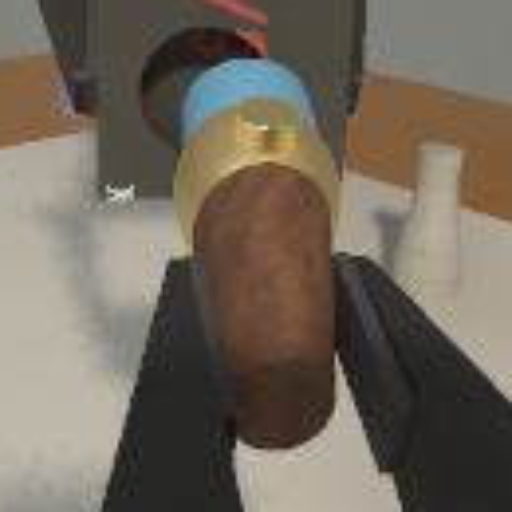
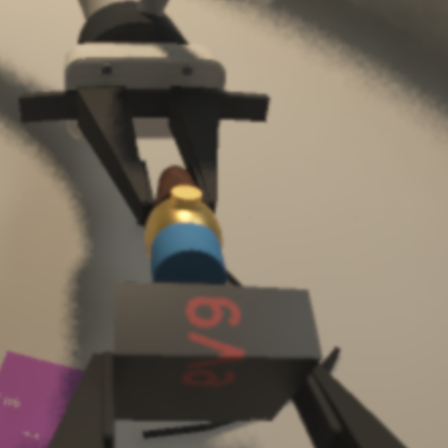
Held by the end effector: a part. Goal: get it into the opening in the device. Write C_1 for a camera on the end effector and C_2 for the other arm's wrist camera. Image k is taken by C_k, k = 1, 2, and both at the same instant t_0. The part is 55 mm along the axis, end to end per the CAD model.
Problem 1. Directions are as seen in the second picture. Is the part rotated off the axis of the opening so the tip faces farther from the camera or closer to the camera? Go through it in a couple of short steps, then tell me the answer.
Tip at x=189, y=280
50 mm back along its center line: x=175, y=190
If it were straight, that would be at x=175, y=149
The difference has a component of 36.3 px farther from the camera
At about 2.4 px/mm, that's 36.3 / 2.4 = 15.1 mm
Its rear end leans asin(15.1 / 50) = 18° that way, so its tip points closer to the camera
=> closer
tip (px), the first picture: x=246, y=111
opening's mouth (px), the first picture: x=206, y=92
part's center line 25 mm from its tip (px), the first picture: x=260, y=219
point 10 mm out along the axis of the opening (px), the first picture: x=211, y=107
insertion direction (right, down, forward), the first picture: [0.05, -0.40, 0.92]
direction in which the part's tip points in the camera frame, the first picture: [0.07, -0.66, 0.75]
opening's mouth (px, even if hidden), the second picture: x=214, y=326
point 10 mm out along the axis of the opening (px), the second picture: x=210, y=290
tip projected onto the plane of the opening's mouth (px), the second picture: x=193, y=325
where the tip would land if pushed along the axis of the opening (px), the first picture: x=236, y=92
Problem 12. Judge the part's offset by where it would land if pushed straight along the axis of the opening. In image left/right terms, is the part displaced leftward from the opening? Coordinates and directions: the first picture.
No
